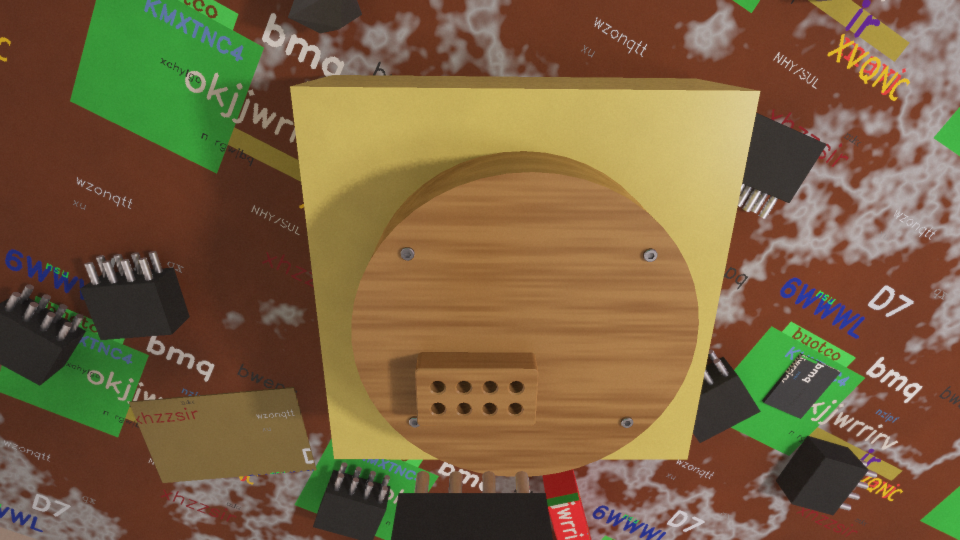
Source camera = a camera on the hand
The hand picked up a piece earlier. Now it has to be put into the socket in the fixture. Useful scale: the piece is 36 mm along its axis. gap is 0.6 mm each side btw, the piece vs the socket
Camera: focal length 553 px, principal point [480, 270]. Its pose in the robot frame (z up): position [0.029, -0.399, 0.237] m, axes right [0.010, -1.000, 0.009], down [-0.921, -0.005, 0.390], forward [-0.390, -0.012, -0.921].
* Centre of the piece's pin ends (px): [472, 488]
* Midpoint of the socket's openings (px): [476, 398]
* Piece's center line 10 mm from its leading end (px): [472, 521]
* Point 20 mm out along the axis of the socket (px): [476, 442]
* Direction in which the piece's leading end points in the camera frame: [-0.01, -0.39, 0.92]
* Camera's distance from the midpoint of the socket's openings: 17.5 cm
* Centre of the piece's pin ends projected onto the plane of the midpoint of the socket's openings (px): [472, 398]

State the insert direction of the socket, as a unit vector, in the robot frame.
[0.00, 0.00, -1.00]

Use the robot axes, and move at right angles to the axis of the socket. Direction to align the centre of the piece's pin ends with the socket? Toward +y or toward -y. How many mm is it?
-y, 1 mm

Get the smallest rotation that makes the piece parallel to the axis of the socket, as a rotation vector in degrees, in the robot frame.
[0, 0, 0]

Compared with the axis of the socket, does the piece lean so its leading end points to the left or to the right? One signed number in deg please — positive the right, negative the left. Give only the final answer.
0

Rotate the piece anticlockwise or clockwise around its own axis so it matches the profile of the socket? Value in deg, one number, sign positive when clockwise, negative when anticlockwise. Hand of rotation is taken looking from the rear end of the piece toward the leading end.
0

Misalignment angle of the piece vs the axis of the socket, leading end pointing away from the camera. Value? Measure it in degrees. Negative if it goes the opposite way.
0
